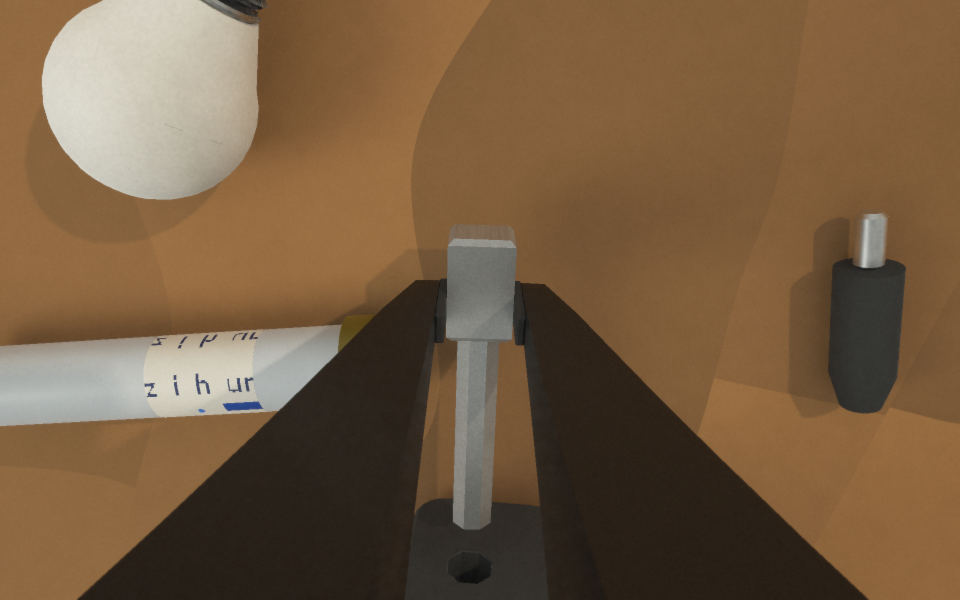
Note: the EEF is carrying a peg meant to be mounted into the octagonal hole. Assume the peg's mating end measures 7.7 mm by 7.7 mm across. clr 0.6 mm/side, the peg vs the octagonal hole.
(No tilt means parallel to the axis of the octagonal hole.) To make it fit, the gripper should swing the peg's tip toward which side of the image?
Left
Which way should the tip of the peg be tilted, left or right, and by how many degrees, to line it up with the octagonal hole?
Left, 1.8 degrees
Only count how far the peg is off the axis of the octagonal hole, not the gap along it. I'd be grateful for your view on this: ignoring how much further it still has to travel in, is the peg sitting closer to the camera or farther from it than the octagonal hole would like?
farther
